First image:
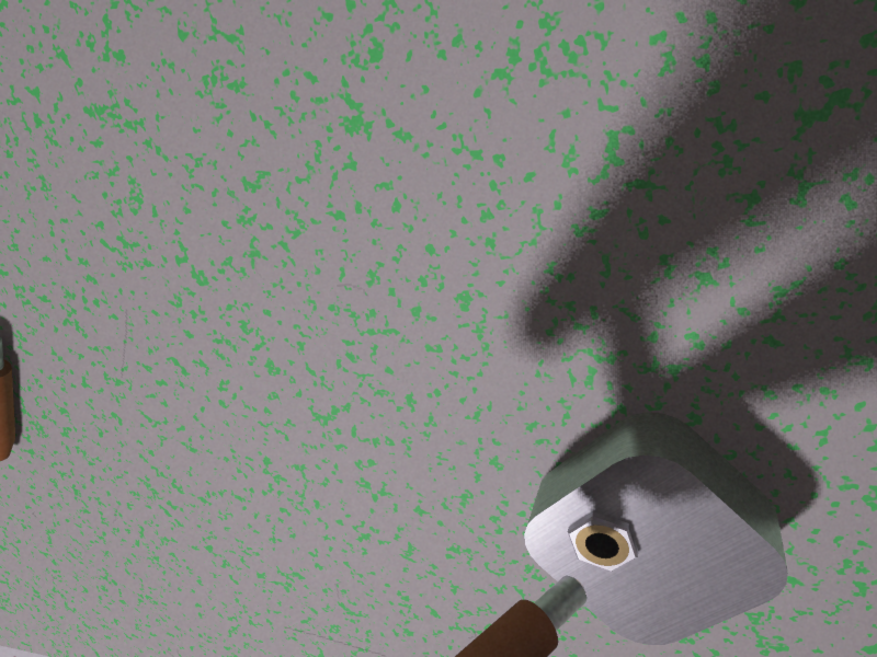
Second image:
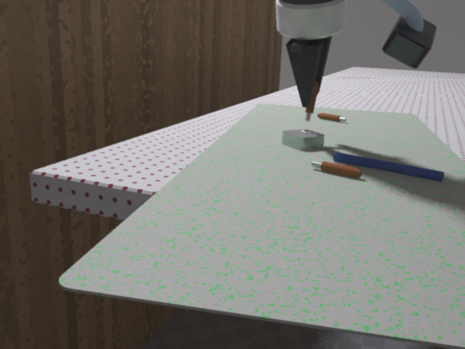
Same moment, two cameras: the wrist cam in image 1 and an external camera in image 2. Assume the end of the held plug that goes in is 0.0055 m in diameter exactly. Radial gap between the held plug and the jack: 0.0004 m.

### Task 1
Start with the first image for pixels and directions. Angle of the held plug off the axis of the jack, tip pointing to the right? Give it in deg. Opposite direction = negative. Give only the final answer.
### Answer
28
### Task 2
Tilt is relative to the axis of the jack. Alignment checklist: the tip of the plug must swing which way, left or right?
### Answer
left
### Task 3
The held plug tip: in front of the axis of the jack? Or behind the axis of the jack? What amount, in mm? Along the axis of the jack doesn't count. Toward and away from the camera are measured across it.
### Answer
1.8 mm behind
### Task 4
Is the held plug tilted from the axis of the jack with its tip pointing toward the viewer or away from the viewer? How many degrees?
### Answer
1° toward
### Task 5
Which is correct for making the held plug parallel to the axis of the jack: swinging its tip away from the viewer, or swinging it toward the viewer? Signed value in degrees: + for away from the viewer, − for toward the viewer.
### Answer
1
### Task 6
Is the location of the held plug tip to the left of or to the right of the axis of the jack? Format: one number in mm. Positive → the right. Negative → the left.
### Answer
-3.1
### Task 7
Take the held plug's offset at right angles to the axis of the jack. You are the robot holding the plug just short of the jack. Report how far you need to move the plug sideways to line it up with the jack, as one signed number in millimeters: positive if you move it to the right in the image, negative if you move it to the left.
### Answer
+3.1 mm
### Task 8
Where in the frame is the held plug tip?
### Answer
[576, 587]
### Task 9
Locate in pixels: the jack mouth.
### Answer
[602, 545]
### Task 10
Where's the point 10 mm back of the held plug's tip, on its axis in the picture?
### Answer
[540, 621]
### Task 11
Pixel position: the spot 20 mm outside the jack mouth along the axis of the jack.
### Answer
[587, 636]
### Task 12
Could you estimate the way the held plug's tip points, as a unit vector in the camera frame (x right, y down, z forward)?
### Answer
[0.74, -0.31, 0.60]
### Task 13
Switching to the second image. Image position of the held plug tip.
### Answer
[307, 121]
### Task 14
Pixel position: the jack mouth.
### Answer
[307, 130]
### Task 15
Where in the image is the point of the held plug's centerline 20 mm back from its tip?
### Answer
[310, 104]
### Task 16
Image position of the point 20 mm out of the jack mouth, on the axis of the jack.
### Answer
[308, 112]
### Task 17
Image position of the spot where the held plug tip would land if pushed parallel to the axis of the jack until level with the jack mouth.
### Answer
[306, 130]
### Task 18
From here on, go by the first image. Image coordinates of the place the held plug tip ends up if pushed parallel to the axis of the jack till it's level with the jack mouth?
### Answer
[584, 548]
